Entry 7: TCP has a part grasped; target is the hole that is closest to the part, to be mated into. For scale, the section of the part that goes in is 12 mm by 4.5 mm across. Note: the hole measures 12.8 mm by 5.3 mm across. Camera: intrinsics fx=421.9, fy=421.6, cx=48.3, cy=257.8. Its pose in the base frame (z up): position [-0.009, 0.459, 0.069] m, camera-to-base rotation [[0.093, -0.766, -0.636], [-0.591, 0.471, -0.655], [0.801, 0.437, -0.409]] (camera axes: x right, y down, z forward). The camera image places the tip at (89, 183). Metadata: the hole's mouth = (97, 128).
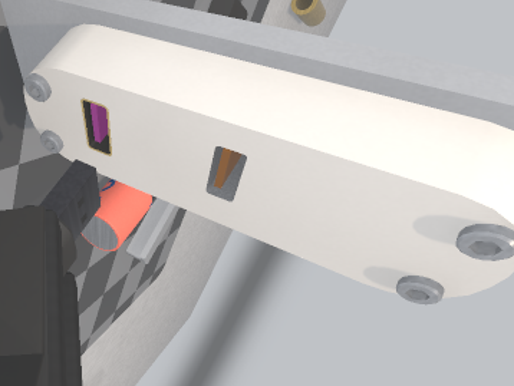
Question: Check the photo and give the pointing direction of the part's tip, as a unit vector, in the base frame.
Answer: [0.47, -0.88, 0.01]
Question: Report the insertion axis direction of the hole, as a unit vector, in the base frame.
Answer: [0.46, -0.89, 0.00]
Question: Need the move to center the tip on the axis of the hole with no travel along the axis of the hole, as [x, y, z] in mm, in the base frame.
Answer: [1.2, 0.6, -5.2]
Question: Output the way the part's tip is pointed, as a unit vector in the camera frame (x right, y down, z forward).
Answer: [0.57, -0.77, 0.28]
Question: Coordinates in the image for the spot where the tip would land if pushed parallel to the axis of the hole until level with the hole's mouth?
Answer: (120, 142)
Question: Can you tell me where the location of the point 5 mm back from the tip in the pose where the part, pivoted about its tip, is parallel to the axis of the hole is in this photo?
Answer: (74, 202)
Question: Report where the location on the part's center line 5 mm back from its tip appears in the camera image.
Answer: (74, 202)
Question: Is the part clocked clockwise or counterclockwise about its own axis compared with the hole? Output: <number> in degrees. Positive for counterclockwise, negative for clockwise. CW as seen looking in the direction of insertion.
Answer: -1.1
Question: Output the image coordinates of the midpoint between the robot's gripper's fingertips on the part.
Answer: (26, 256)
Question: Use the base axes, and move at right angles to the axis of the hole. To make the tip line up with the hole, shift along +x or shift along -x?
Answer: +x
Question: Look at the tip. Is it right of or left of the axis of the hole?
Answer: Right
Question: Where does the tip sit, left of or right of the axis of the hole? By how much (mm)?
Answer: 5.2 mm right
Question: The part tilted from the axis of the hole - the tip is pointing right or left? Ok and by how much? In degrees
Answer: 0.2° right
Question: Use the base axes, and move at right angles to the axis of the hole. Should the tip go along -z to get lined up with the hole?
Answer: Yes
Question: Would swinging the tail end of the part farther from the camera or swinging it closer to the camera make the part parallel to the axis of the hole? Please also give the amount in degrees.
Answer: 0.8° closer
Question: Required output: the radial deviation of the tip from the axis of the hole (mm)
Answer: 5.3
